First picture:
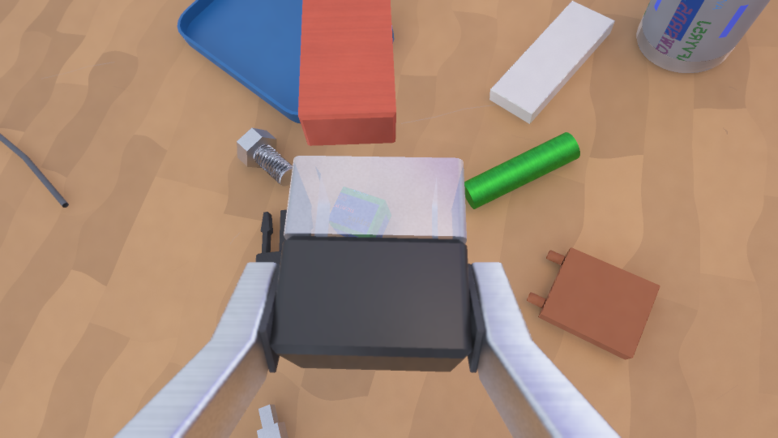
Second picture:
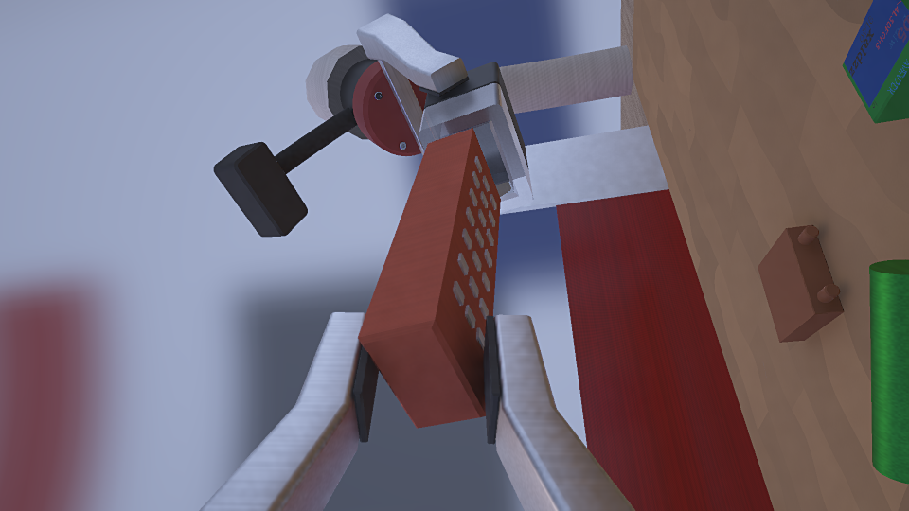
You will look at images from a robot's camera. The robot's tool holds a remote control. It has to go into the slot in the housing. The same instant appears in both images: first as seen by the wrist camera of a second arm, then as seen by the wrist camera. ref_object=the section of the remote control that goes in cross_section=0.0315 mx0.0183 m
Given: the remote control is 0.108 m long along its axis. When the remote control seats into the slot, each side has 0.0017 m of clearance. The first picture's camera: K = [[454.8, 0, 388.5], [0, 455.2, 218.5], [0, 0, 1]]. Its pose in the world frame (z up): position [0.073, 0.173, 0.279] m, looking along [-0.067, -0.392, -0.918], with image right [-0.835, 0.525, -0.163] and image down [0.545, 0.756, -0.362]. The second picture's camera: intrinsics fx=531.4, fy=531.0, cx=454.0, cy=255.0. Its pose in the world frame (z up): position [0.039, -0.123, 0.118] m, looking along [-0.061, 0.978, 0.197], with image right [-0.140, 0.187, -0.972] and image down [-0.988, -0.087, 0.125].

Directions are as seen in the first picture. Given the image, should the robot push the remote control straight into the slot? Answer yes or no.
No. Tilt the remote control's rear end 4° right and 2° away from the camera, pivoting on its leading end. Shift the remote control 11.1 mm right. Then guide it straight in.

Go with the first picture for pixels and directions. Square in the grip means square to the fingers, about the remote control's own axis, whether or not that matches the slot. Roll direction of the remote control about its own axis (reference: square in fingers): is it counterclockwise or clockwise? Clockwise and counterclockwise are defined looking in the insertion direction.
counterclockwise
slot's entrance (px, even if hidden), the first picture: [380, 186]
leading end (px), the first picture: [349, 132]
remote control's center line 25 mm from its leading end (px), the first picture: [349, 71]
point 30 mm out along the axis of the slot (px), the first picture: [383, 110]
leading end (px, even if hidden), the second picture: [465, 170]
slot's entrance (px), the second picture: [478, 168]
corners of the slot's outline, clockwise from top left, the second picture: [439, 141], [488, 124], [514, 194], [468, 208]
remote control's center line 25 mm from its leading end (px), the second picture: [459, 201]
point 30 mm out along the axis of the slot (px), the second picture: [478, 205]
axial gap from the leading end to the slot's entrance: 19.9 mm
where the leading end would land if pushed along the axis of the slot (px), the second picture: [466, 147]
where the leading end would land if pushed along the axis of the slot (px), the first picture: [345, 184]

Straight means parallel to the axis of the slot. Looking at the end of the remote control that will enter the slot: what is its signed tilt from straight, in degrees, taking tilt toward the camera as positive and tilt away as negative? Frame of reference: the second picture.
-3°

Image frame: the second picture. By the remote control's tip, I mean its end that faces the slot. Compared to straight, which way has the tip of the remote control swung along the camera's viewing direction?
Away from the camera
